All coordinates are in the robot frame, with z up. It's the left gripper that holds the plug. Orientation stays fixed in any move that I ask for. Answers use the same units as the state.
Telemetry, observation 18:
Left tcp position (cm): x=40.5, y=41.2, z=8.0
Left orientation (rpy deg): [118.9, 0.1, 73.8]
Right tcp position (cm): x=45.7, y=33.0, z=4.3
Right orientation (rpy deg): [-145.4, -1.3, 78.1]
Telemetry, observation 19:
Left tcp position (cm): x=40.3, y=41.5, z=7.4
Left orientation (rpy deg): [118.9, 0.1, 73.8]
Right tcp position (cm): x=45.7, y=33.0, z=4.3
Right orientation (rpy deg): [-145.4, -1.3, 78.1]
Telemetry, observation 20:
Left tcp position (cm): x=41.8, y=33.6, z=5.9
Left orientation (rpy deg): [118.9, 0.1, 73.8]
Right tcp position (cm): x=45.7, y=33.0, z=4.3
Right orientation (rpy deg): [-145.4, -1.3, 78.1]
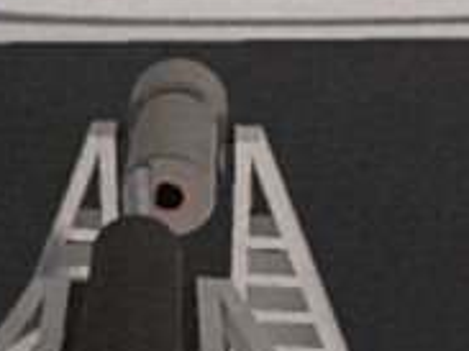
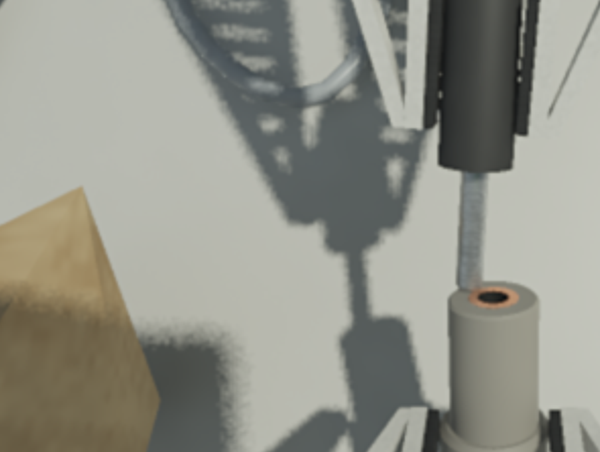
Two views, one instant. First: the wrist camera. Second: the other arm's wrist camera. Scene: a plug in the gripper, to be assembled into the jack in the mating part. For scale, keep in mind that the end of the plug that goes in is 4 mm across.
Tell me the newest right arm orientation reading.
[-145.4, -1.3, 78.1]

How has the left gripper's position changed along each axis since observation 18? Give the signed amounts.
x=1.3, y=-7.6, z=-2.1

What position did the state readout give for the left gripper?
x=41.8, y=33.6, z=5.9
